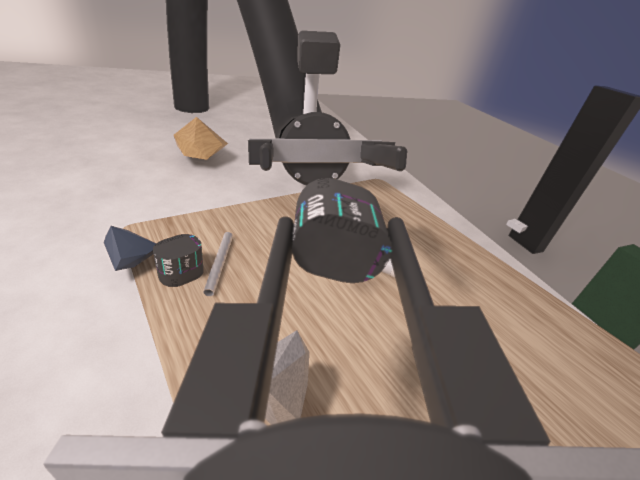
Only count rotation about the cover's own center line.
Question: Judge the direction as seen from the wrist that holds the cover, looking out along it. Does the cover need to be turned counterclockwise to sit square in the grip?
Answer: yes
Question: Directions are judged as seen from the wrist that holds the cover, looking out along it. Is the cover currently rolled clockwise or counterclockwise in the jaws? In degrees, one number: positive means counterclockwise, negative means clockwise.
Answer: -19
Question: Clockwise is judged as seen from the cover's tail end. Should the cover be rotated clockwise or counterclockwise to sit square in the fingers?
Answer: counterclockwise
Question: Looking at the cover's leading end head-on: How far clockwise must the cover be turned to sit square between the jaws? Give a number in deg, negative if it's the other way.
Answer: 19
